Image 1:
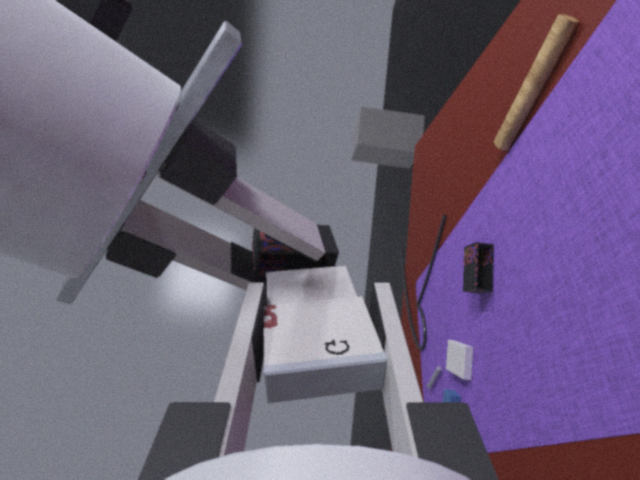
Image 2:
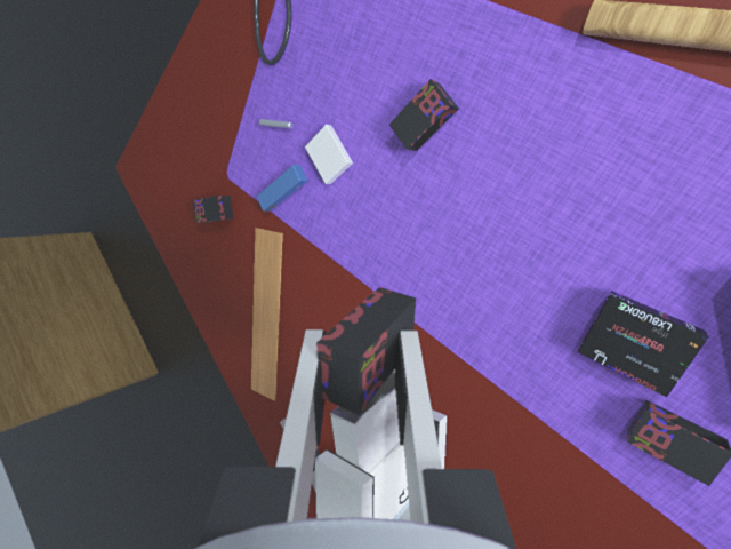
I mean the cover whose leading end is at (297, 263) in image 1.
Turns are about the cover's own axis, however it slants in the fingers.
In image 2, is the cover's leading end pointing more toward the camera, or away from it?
Away

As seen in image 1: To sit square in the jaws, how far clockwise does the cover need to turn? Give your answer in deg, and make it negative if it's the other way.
30
